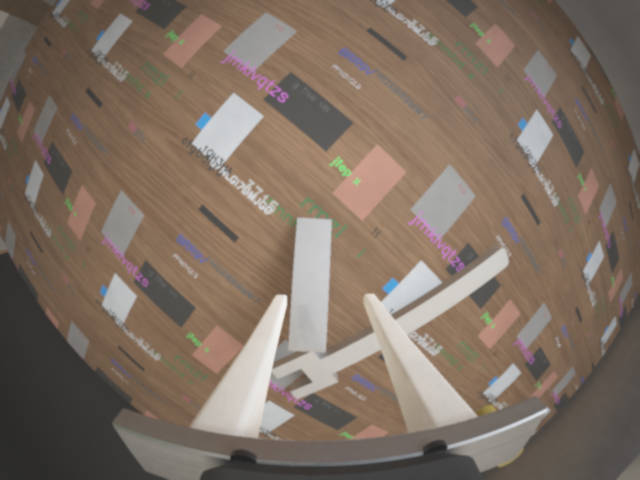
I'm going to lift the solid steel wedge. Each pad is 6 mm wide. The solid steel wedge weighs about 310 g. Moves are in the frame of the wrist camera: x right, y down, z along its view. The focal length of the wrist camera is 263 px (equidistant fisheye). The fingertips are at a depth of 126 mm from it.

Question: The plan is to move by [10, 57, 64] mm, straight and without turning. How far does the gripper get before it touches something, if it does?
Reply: About 39 mm
